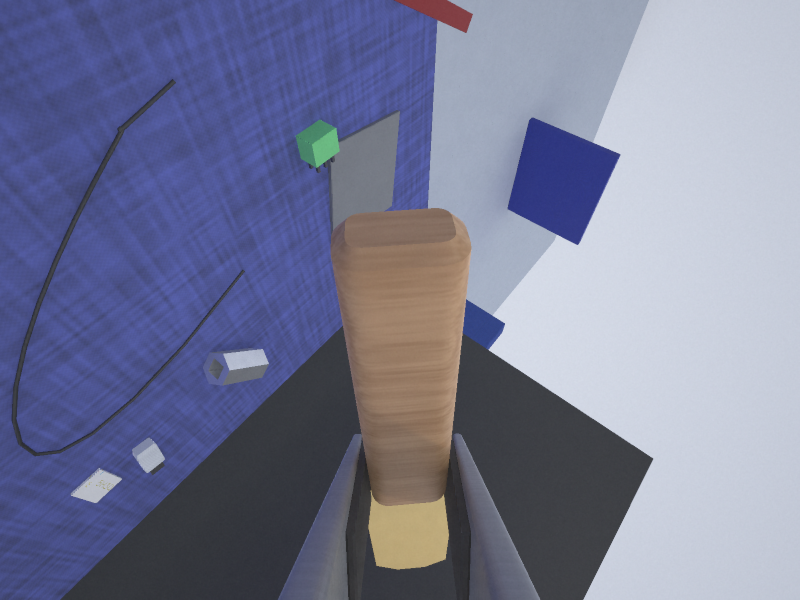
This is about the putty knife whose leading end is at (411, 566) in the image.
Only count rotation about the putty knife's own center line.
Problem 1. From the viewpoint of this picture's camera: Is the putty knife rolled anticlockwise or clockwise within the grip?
anticlockwise
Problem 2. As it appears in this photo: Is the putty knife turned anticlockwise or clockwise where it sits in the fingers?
anticlockwise
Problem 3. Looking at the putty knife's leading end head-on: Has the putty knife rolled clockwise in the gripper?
yes
